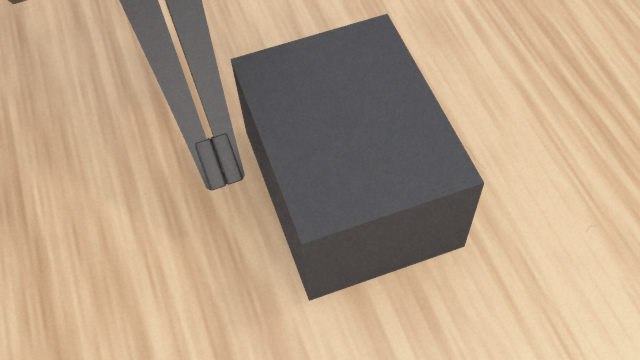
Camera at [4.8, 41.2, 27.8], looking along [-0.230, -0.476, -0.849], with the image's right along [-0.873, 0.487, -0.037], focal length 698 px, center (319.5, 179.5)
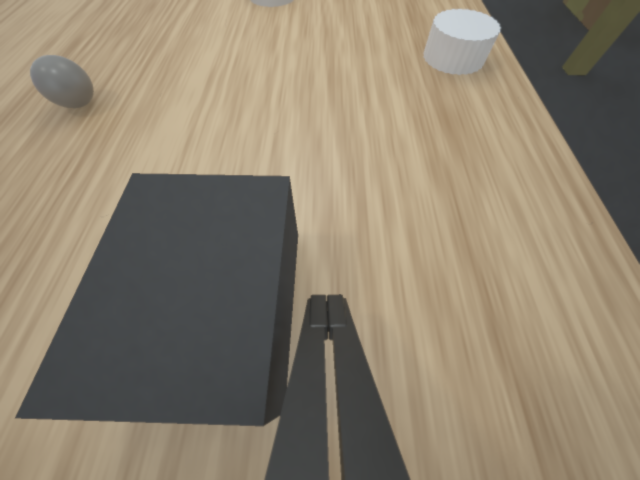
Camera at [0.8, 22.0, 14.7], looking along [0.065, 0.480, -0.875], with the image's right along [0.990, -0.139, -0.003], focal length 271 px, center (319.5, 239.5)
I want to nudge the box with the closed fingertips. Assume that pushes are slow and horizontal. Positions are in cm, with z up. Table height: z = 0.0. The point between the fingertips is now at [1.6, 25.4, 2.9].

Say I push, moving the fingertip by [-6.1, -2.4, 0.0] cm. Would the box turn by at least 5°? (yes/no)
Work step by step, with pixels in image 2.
The push goes from [326, 300] to [181, 384].
In image 2, it goes mostly left.
The center of mass is at [208, 292].
The push's line passes below the center of mass.
Pushing left, below the center of mass, turns it clockwise.
Answer: yes
